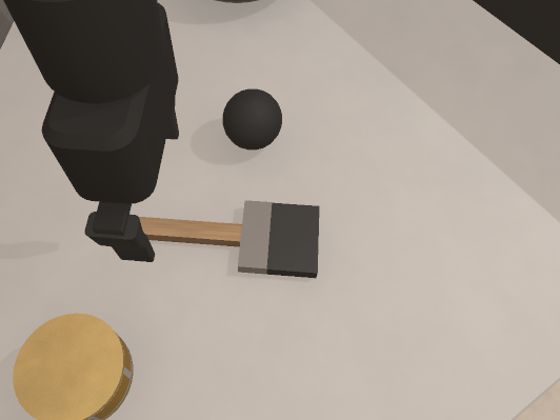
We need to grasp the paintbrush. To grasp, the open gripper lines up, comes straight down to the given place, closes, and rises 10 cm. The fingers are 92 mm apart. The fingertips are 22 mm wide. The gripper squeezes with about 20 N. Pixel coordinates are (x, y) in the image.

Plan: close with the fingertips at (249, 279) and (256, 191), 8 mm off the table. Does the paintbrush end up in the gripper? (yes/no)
yes
